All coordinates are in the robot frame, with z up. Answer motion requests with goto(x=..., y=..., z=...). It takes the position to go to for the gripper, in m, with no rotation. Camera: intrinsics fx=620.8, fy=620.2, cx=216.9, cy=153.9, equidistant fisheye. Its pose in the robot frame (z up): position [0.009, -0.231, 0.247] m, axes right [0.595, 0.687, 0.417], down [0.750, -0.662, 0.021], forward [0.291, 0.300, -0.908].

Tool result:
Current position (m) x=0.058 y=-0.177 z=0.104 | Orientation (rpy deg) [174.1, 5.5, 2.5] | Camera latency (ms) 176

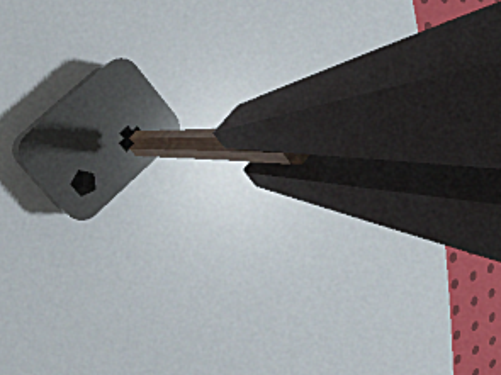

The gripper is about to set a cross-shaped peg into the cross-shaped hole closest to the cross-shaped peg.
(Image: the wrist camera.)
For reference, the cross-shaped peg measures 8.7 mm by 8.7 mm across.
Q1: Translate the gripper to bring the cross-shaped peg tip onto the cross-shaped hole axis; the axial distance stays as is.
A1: goto(x=0.059, y=-0.174, z=0.104)

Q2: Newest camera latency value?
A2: 176 ms
